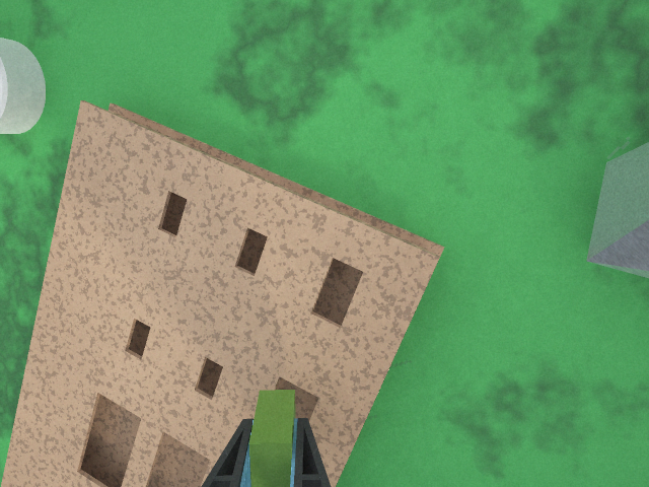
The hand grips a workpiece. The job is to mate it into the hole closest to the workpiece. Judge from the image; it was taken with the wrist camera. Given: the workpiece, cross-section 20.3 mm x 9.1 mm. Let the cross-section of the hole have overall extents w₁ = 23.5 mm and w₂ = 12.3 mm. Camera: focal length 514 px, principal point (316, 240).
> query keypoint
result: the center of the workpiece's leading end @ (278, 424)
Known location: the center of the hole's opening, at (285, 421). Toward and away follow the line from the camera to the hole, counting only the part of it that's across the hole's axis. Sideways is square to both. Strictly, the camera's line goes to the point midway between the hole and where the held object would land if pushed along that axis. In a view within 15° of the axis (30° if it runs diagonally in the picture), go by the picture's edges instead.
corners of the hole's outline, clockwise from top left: (279, 376), (319, 397), (290, 465), (253, 443)
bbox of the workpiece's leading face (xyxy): [259, 389, 296, 459]
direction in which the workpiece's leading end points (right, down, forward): [-0.01, -0.23, 0.97]
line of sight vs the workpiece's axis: 33°
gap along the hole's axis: 7.6 mm
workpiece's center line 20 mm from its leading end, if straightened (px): (243, 470)
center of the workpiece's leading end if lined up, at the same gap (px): (274, 436)
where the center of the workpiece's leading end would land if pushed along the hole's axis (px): (289, 410)

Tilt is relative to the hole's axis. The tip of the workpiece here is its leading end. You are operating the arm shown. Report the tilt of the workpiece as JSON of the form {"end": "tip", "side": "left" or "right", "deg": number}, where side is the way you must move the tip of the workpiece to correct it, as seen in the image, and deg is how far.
{"end": "tip", "side": "right", "deg": 17}

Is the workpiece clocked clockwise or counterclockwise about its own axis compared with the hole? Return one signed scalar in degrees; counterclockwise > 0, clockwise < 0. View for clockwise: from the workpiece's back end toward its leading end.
21

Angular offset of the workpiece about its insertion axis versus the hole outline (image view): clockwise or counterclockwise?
counterclockwise

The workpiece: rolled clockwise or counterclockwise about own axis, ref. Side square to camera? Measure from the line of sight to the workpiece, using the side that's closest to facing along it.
counterclockwise

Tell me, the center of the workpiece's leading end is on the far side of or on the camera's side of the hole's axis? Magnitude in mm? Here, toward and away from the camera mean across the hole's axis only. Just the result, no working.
camera's side, 3.6 mm

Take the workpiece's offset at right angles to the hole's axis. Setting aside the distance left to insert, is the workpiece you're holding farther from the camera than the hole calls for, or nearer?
Nearer
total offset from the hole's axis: 3.7 mm
